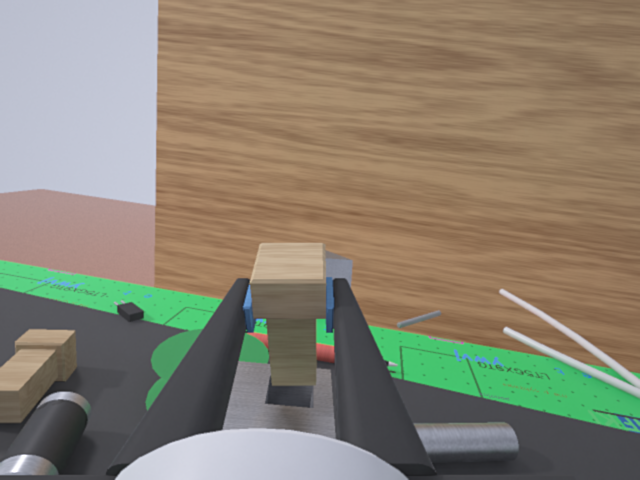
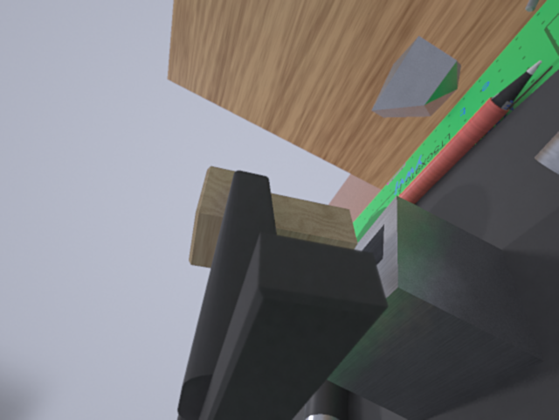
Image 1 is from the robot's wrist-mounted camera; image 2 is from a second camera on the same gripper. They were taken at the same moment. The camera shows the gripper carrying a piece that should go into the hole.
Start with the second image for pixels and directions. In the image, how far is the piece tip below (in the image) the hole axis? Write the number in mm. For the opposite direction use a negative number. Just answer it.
-0.6
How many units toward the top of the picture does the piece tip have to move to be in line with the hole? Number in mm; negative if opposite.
-0.6
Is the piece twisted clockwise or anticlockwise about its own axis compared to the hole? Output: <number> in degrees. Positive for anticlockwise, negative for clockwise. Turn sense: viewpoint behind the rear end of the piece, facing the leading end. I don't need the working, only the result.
0
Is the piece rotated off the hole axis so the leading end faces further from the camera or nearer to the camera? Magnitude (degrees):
9° further
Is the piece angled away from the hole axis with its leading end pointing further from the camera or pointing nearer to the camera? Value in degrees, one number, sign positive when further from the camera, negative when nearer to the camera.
9
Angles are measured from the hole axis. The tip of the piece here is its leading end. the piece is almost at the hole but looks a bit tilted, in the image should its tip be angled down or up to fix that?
its tip should be angled down.
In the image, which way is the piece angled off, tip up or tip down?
Tip up
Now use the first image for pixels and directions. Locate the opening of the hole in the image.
(290, 391)
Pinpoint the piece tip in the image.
(295, 368)
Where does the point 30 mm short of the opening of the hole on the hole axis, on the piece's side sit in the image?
(298, 322)
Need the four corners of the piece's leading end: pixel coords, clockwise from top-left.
(276, 352), (316, 352), (316, 385), (271, 385)
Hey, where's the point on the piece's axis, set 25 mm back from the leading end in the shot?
(293, 319)
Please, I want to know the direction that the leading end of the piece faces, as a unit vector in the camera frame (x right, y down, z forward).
[0.00, 0.86, 0.50]
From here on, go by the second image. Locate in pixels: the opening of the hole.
(369, 256)
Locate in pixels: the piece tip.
(343, 242)
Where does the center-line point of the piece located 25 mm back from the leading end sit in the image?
(274, 228)
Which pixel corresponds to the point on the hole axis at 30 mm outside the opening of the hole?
(293, 218)
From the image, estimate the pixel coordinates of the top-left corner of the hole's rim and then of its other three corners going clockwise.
(384, 223), (383, 258), (353, 290), (357, 255)
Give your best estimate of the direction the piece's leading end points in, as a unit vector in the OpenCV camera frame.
[0.96, 0.19, 0.18]
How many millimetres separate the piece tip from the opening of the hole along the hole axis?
10.5 mm
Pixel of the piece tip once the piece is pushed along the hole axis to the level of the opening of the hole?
(370, 255)
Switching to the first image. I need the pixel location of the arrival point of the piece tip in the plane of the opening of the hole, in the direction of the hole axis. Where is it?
(292, 391)
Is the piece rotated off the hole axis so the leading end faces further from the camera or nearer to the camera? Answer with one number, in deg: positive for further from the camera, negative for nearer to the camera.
17
